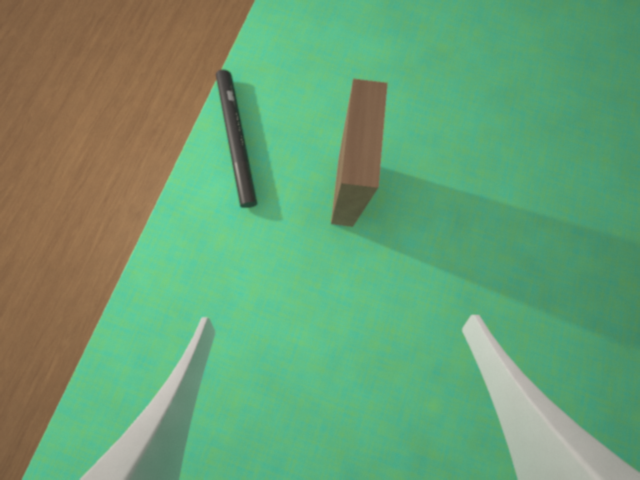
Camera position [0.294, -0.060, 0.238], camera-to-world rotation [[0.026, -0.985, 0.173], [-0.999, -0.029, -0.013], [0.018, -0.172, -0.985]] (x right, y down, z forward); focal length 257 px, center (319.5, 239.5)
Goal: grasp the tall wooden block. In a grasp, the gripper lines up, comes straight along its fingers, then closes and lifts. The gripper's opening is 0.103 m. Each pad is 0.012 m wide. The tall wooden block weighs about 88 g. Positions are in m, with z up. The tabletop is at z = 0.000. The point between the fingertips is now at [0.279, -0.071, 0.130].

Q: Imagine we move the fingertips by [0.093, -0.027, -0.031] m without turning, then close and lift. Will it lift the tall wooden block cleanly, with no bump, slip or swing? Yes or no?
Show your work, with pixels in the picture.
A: Open fingertips: [295, 152] and [469, 152]
Their height above the table: 0.099 m
Way in: clear.
The fingers overlap it by 0.009 m from their tips.
Width at the pads: 0.022 m
Once gripped, the pads press on it about 10° from head-on.
Weight: about 88 g
Center of mass: [353, 168]
The pads can hold that.
Answer: Yes
